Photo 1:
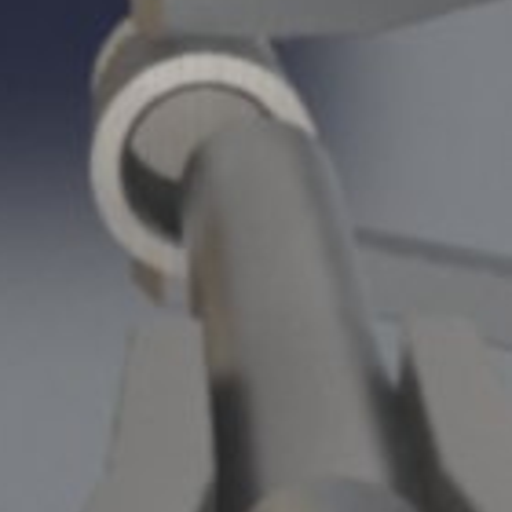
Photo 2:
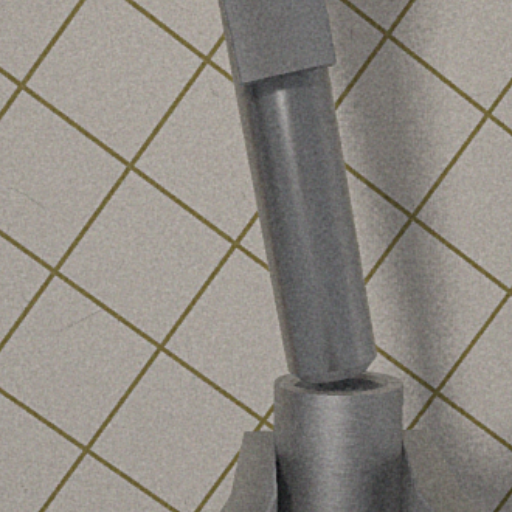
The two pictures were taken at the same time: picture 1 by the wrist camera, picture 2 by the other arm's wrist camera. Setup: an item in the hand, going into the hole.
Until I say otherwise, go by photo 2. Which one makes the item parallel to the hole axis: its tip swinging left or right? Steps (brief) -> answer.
Tip at (334, 373)
30 mm back along its center line: (301, 188)
If it were straight, that would be at (336, 185)
The difference has a component of 35.5 px left
At about 6.41 px/mm, that's 35.5 / 6.41 = 5.5 mm
Its rear end leans asin(5.5 / 30) = 11° that way, so its tip points right
So: left

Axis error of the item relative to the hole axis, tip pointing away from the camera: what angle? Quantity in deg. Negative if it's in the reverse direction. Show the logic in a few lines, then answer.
If it were straight, the item would be seen about 79° from end-on
It's seen about 78° from end-on
Its rear end leans 79 - 78 = 1° towards the camera, so its tip points away from the camera
So: +1

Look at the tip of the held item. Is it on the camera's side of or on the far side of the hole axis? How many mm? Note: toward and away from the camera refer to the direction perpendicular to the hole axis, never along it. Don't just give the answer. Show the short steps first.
Tip at (334, 373), hole at (338, 381)
Gap along the axis ≈ 2.3 mm
Pushed straight in, it lands at (334, 387)
Its miss has a component of 5.9 px towards the camera
Scale that way ≈ 1.25 px/mm
Offset = 5.9 / 1.25 = 4.7 mm
So: 4.7 mm to the camera's side
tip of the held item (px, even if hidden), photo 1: (256, 183)
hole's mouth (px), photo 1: (205, 167)
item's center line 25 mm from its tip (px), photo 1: (277, 292)
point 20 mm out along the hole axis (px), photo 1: (216, 209)
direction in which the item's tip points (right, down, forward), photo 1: [-0.04, -0.36, 0.93]
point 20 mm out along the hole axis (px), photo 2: (340, 261)
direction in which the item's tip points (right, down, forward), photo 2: [0.18, 0.96, 0.20]
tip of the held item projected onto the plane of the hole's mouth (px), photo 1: (255, 178)

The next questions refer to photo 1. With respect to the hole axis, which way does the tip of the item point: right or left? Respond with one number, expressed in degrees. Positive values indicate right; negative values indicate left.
0

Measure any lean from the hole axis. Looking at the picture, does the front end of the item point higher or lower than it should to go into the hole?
higher

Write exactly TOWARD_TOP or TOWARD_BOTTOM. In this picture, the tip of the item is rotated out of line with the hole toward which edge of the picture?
TOWARD_TOP
